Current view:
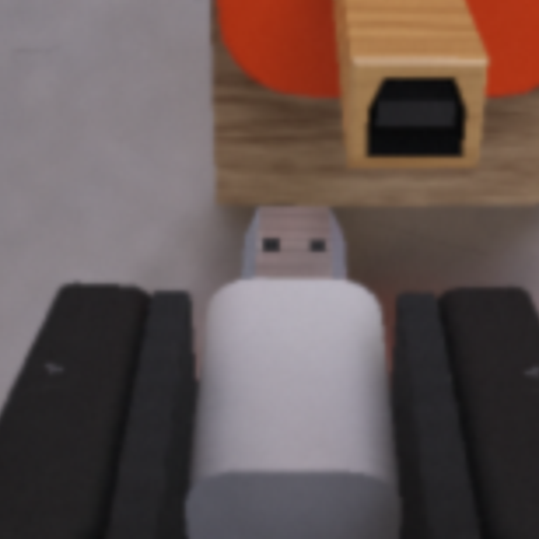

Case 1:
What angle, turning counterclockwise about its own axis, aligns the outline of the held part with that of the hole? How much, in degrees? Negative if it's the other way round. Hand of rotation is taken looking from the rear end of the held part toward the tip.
0.0
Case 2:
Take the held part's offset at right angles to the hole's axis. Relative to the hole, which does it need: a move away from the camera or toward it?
toward
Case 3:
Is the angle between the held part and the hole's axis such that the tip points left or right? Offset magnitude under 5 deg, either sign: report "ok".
ok
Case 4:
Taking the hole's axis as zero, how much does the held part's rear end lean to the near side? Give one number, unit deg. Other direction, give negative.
0.0
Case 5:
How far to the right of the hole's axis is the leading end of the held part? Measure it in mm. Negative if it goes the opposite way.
-11
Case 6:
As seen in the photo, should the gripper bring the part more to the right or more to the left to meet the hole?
It should bring it more to the right.
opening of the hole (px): [417, 118]
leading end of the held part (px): [294, 242]
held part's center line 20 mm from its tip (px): [293, 412]
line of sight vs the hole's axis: 28.6 deg
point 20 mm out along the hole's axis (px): [448, 261]
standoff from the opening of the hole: 4 mm
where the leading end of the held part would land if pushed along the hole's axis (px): [294, 212]
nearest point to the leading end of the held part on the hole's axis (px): [422, 144]
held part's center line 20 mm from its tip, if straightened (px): [293, 412]
